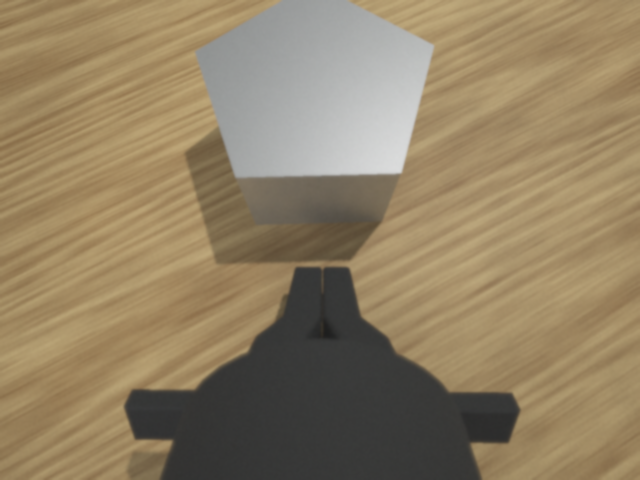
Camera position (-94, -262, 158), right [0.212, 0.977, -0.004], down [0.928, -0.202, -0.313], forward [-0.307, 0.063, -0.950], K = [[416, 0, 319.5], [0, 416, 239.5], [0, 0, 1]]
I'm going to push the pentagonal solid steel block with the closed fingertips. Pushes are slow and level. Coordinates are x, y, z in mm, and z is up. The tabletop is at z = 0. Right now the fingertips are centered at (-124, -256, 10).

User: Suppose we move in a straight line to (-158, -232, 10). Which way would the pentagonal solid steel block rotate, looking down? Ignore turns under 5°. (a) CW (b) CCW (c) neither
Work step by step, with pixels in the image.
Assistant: The push goes from (322, 286) to (363, 190).
In the image, it goes mostly up.
The center of mass is at (316, 117). Projected to the push's height, it's at (316, 134).
The push's line passes right of the center of mass.
Pushing up, right of the center of mass, turns it counterclockwise.
Answer: b
